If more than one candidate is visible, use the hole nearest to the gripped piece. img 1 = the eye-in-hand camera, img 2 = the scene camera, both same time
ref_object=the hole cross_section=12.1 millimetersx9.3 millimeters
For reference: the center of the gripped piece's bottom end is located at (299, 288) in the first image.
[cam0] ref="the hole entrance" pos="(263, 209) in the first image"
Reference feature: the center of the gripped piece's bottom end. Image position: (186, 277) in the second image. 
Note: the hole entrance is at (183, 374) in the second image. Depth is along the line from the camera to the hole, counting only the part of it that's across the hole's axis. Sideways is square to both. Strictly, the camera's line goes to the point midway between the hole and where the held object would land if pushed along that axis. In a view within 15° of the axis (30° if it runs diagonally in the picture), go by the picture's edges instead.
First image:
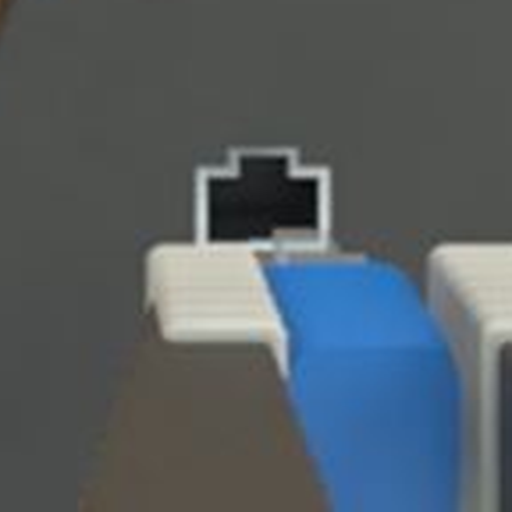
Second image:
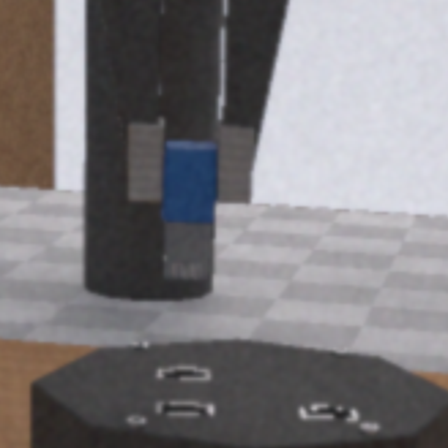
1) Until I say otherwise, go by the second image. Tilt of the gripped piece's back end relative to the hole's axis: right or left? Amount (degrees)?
0 degrees
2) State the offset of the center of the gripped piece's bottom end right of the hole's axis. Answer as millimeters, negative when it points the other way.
-0.1
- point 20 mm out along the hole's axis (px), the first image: (291, 268)
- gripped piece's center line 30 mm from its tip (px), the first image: (364, 419)
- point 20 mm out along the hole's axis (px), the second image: (185, 299)
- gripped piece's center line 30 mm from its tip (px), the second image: (190, 159)
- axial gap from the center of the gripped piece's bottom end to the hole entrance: 25.9 mm
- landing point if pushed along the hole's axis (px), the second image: (183, 374)
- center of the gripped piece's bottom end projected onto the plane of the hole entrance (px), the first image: (261, 208)
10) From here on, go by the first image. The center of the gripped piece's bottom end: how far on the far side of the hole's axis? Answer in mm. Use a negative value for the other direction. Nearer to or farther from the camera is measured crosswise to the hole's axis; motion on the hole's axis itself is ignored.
-0.1
